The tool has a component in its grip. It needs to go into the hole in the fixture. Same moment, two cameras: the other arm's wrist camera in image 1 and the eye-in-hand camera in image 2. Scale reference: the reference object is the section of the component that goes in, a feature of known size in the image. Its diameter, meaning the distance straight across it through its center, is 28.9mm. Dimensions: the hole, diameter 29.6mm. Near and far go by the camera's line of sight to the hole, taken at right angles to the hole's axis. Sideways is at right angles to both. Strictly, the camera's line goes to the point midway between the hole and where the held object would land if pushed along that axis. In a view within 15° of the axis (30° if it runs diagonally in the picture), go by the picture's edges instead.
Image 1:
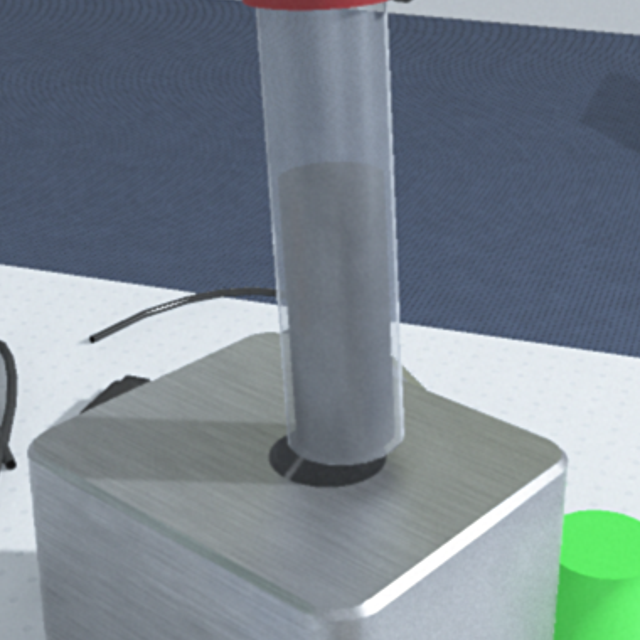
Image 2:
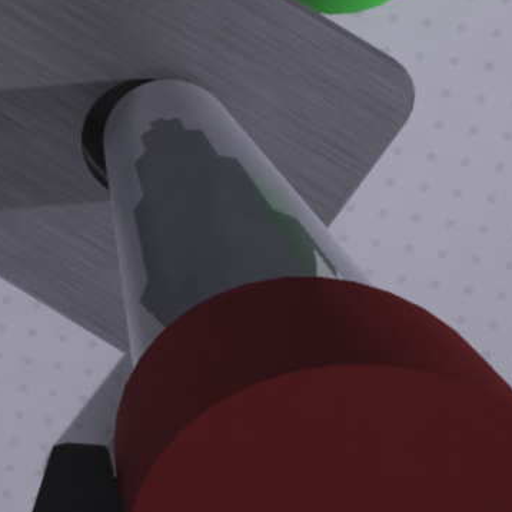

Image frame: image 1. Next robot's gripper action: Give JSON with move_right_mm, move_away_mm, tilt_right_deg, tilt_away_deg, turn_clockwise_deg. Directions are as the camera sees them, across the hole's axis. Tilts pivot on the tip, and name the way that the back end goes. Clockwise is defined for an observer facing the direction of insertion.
{"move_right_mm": -4.5, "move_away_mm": -0.5, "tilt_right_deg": 3, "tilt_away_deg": -3, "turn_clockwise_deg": 0}
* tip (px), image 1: (346, 439)
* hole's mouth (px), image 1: (327, 455)
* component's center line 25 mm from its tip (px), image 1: (340, 348)
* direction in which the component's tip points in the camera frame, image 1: [0.04, 0.93, 0.35]
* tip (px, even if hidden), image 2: (167, 141)
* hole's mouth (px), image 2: (145, 140)
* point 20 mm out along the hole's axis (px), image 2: (160, 169)
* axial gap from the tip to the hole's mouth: 4.3 mm
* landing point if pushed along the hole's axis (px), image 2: (164, 135)
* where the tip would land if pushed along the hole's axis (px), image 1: (346, 454)
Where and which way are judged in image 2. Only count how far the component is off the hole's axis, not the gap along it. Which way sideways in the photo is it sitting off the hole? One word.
right
